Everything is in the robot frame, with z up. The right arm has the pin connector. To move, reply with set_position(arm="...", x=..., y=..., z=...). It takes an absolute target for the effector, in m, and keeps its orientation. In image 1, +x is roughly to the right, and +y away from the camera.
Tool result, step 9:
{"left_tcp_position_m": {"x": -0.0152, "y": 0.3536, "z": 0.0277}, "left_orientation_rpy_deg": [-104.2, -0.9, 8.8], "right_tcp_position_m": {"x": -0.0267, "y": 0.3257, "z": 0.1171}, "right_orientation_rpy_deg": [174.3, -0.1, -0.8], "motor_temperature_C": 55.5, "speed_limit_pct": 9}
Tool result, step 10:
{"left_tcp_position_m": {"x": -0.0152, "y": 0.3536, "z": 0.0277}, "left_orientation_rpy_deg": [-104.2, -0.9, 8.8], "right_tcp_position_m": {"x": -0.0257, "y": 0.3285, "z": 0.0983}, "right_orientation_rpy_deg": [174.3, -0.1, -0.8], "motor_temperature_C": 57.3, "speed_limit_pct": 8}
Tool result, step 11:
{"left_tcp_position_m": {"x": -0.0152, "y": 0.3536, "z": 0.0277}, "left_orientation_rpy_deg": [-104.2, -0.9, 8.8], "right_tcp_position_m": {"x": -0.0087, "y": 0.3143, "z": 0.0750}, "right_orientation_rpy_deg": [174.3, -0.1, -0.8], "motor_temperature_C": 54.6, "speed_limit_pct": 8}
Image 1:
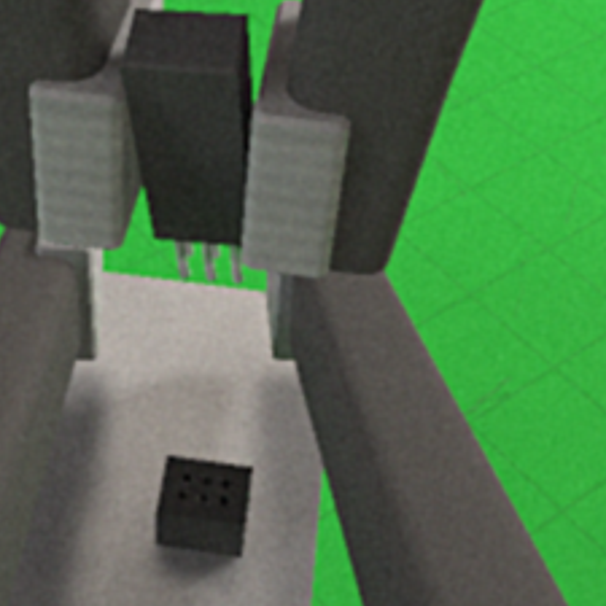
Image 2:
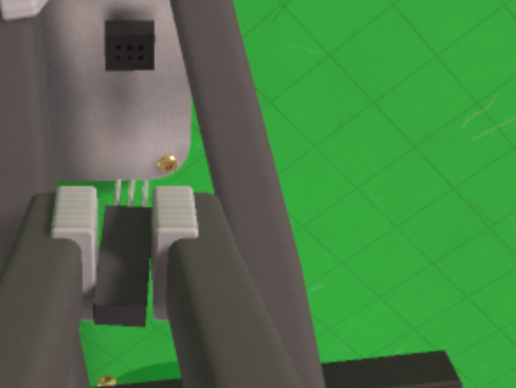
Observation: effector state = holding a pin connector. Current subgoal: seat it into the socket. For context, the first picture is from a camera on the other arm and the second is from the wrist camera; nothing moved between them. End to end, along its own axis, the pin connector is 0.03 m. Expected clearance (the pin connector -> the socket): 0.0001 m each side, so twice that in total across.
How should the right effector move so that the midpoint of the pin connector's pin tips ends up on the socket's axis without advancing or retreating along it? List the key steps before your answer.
Now at {"x": -0.0087, "y": 0.3143, "z": 0.0750}
Move by {"x": -0.0001, "y": 0.0045, "z": 0.0000}
x: -0.0087 - 0.0001 = -0.0088
y: 0.3143 + 0.0045 = 0.3188
z: 0.0750 + 0.0000 = 0.0750
=> set_position(arm="right", x=-0.0088, y=0.3188, z=0.0750)
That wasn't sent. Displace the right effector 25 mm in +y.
set_position(arm="right", x=-0.0087, y=0.3393, z=0.0750)
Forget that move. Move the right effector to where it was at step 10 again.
set_position(arm="right", x=-0.0257, y=0.3285, z=0.0983)
